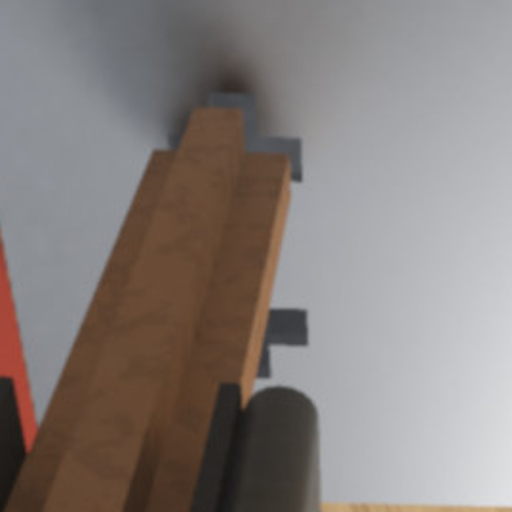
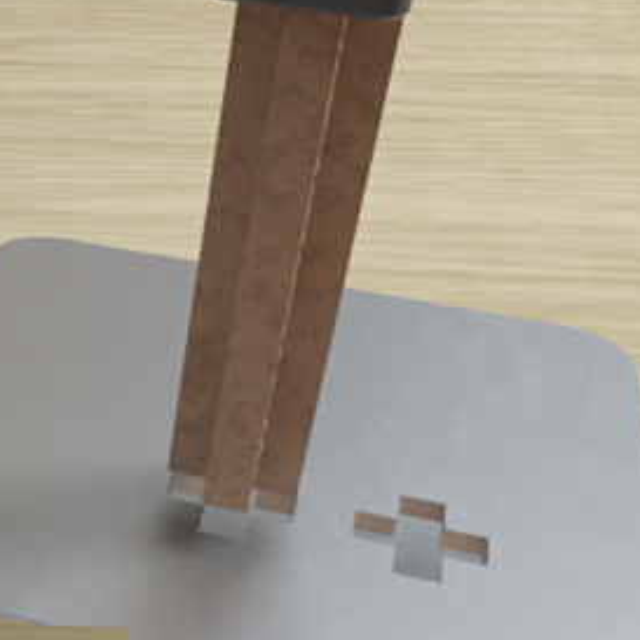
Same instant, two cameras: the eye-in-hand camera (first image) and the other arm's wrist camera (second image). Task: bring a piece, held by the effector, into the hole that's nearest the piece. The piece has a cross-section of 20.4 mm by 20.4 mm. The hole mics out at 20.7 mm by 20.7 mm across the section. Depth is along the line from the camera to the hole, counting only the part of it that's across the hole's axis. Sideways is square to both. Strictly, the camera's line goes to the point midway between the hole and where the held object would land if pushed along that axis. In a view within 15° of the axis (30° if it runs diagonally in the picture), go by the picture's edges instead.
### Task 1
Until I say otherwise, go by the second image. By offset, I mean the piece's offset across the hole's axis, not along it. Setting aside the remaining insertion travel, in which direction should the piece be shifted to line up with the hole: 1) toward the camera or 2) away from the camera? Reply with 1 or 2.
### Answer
2
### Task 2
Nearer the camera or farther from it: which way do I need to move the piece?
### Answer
Farther from it.
